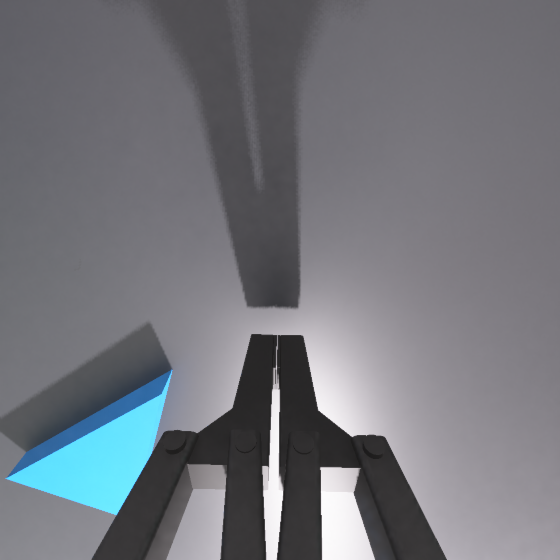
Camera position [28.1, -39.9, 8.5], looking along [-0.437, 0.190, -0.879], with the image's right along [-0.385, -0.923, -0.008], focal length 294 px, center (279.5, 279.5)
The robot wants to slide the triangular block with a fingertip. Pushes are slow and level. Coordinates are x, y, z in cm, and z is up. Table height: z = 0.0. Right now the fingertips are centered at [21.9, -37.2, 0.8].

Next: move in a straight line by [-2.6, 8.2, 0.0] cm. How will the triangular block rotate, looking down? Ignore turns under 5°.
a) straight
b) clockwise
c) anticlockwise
c
